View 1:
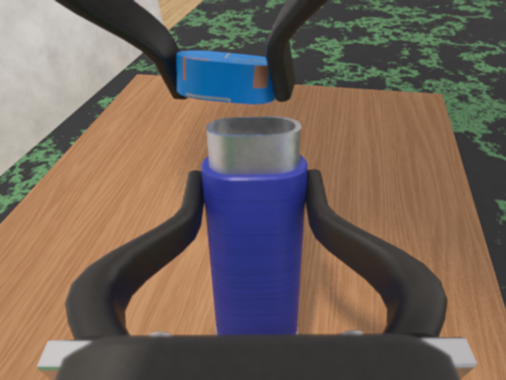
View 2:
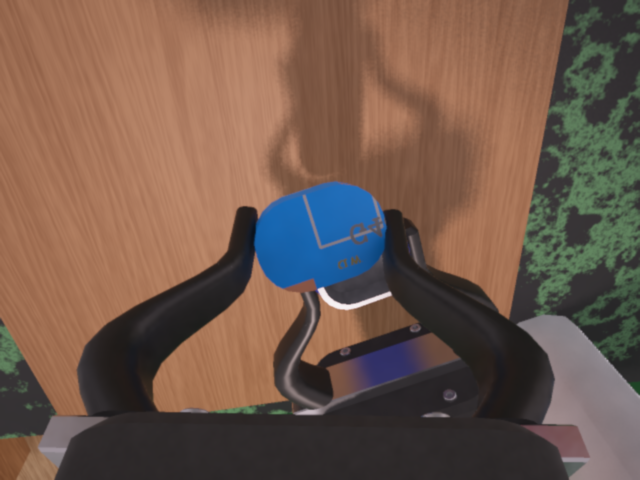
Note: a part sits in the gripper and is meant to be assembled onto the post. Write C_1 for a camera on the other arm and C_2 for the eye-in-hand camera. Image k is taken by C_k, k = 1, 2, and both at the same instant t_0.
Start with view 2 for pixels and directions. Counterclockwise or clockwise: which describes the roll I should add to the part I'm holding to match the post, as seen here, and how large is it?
Counterclockwise, 3°.

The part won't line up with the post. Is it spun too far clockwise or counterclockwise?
It's spun 3° too far clockwise.

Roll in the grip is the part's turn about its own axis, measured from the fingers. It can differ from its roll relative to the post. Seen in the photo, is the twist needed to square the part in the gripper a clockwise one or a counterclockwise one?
It's a clockwise twist.

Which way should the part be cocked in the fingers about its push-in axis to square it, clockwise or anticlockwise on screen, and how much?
clockwise, 18°

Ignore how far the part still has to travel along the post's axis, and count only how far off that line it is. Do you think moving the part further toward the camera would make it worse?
Yes

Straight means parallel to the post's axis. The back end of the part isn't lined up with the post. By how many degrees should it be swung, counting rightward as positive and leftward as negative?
-6°

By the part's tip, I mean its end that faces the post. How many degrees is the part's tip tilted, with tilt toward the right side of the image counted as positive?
-6°

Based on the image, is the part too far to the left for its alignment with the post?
Yes
